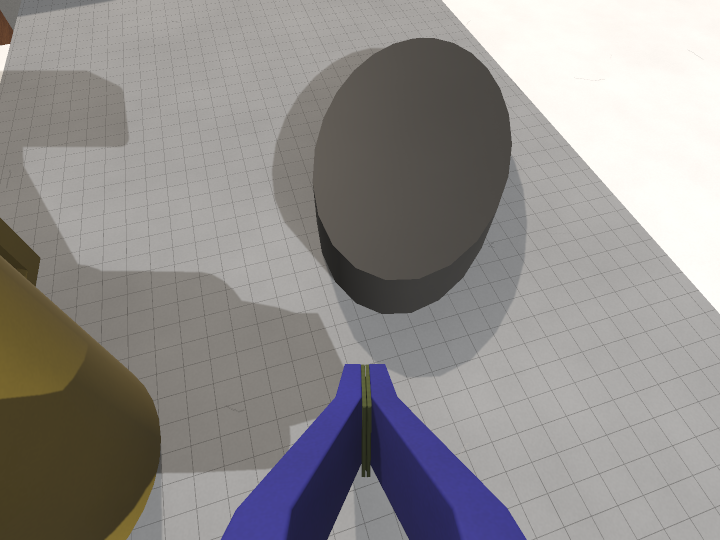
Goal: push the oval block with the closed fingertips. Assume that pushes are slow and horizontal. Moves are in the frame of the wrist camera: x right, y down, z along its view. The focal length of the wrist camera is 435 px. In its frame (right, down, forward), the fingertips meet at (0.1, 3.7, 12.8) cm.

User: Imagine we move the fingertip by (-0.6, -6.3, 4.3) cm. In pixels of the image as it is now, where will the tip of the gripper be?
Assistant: (348, 205)

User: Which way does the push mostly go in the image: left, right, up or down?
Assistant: up

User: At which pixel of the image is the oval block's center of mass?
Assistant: (412, 152)

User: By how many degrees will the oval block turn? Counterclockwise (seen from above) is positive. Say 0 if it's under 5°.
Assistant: -11
